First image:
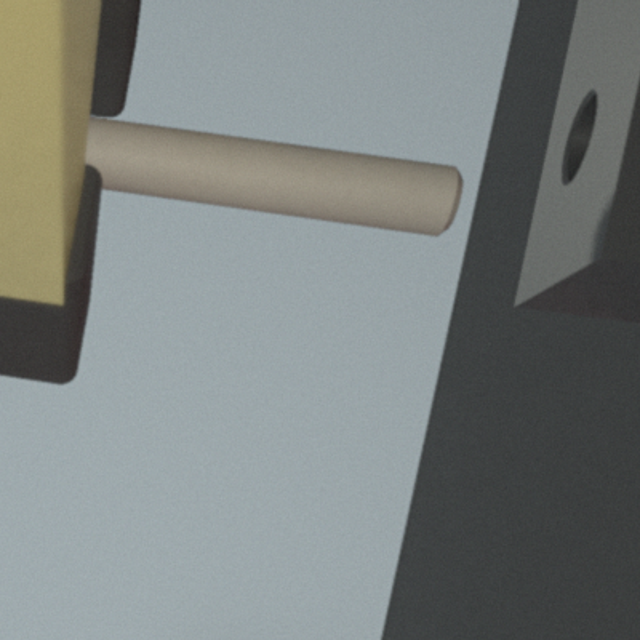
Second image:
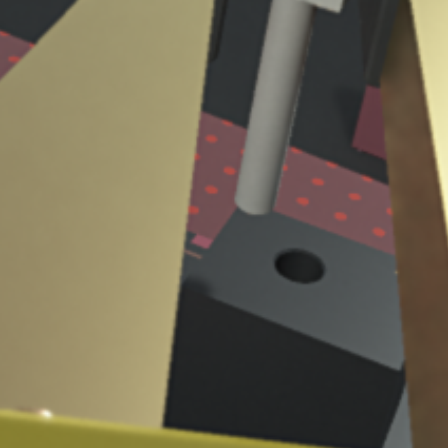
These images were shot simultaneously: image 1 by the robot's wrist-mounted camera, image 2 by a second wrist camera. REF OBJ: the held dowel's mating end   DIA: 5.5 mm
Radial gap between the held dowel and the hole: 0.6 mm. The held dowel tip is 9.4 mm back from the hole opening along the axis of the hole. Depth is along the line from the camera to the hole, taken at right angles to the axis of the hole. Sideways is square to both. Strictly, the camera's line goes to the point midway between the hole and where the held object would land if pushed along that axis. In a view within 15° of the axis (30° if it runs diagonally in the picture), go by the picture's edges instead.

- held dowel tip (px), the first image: (453, 202)
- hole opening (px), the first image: (578, 138)
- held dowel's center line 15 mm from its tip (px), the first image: (270, 177)
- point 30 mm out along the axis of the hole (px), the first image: (215, 101)
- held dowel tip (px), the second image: (254, 204)
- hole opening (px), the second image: (299, 265)
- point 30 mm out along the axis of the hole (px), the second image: (344, 78)
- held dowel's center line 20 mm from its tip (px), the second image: (279, 81)
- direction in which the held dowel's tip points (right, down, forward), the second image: [-0.17, 0.87, 0.46]
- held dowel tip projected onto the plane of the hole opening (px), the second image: (242, 261)
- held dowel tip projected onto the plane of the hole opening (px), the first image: (573, 216)

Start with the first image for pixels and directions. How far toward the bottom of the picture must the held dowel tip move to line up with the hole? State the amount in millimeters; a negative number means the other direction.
-5.9

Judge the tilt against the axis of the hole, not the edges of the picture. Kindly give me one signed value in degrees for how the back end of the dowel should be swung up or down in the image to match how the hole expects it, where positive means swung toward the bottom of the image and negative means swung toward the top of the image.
+2°

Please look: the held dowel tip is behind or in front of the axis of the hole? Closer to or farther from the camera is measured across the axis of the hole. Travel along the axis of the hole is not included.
in front

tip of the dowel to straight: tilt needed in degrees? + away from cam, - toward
-4°

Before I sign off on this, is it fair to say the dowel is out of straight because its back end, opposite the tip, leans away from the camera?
No
